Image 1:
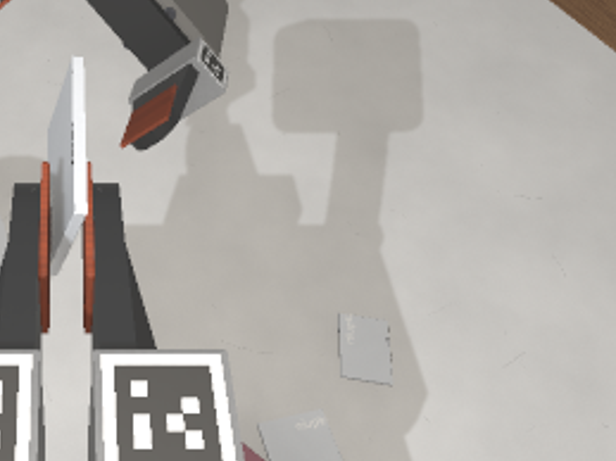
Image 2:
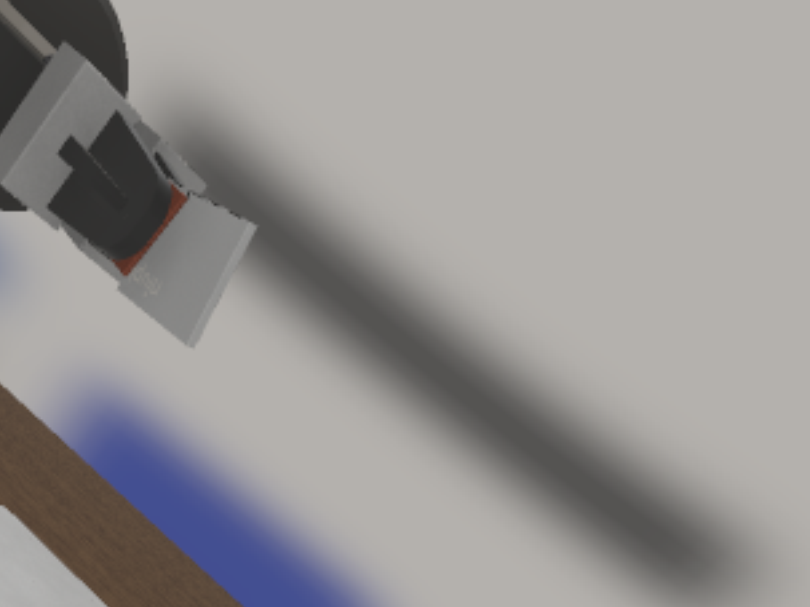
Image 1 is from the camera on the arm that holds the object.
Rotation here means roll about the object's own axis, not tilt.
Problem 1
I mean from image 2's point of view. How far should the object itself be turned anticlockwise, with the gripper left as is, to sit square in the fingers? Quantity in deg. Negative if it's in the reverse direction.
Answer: -12
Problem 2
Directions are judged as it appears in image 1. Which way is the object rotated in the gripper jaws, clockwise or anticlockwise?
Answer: clockwise
